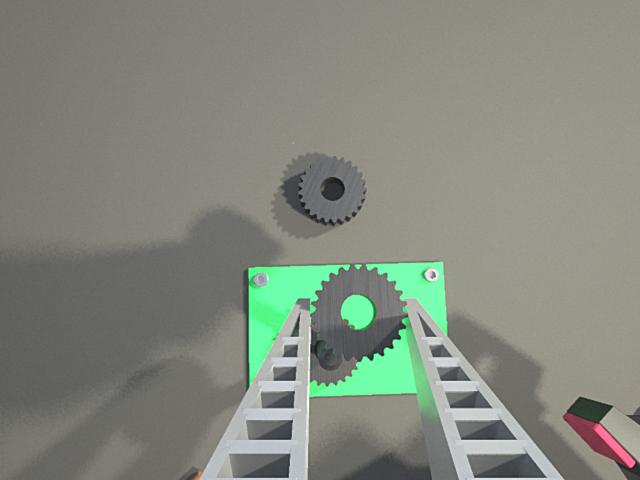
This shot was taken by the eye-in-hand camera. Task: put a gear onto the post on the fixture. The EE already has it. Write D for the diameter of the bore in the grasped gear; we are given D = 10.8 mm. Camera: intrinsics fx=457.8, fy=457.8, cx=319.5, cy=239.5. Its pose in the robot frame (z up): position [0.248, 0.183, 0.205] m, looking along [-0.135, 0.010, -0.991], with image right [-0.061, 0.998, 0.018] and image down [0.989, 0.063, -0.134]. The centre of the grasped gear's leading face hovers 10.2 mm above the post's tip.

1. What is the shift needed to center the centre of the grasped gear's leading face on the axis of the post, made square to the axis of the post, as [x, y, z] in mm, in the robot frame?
[16.7, -7.2, 0.0]

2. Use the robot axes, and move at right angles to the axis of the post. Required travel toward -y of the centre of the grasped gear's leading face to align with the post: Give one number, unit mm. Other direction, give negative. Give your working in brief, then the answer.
Move to the right ≈ -8.2 mm, along [-0.06, 1.00, 0.00]
Move toward the bottom of the picture ≈ 16.2 mm, along [1.00, 0.06, 0.00]
y: -8.2 × 1.0 + 16.2 × 0.06 = -7.2 mm
=> 7.2

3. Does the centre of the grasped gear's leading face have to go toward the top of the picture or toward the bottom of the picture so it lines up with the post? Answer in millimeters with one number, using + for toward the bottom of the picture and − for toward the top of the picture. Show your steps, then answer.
Leading end at (356, 311), post at (330, 359)
Gap along the axis ≈ 10.2 mm
Pushed straight on, it lands at (353, 311)
Its miss has a component of 47.7 px toward the top of the picture
Scale that way ≈ 2.94 px/mm
Offset = 47.7 / 2.94 = 16.2 mm
=> 16.2

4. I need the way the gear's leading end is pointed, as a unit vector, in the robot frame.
[0.01, 0.02, -1.00]
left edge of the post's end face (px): (323, 359)
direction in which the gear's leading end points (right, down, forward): [0.00, 0.14, 0.99]
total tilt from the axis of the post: 1 degree
